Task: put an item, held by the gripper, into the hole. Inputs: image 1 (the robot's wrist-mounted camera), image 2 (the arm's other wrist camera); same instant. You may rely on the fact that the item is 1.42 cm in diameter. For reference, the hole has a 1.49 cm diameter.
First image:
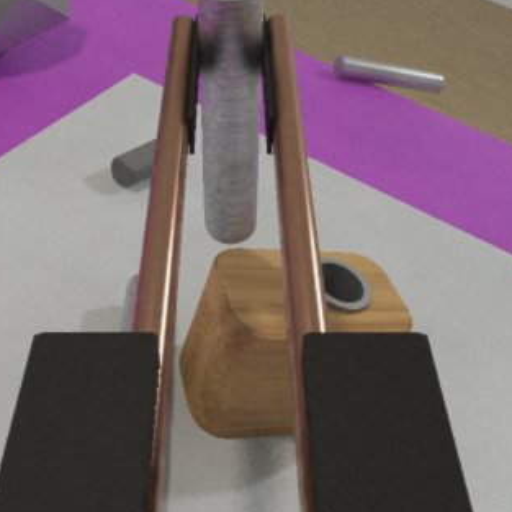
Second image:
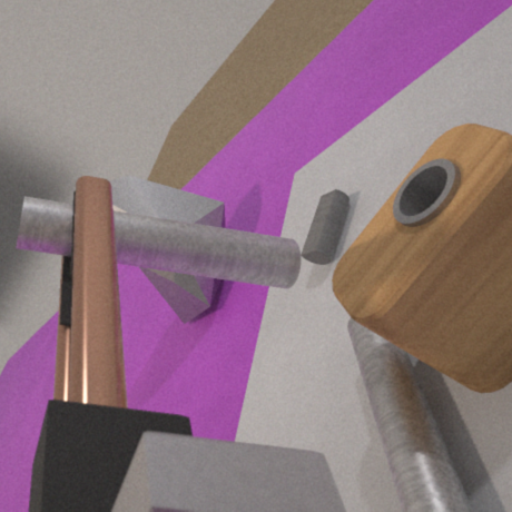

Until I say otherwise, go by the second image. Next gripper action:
Tilt the item's rear end 20° toward the top of the picture and 7° to the far side, pivoting on its tip. Shift the item 0.0349 m toward the top of the picture and 0.0108 m to the near side. Then slide it straight in.

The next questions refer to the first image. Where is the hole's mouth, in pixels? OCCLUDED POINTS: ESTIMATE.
[339, 282]

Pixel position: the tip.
[230, 221]

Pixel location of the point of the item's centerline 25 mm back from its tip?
[230, 156]

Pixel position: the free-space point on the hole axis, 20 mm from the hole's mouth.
[363, 226]

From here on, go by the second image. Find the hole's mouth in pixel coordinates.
[422, 190]

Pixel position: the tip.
[288, 263]

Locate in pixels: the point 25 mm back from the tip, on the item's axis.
[203, 250]

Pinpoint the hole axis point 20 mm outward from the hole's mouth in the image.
[356, 150]

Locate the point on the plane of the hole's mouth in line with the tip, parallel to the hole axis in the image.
[326, 286]

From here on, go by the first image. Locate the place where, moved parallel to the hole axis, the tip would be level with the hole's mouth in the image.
[217, 259]

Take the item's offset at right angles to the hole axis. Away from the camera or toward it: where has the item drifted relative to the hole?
Toward it

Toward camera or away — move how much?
14.6 mm away from the camera.
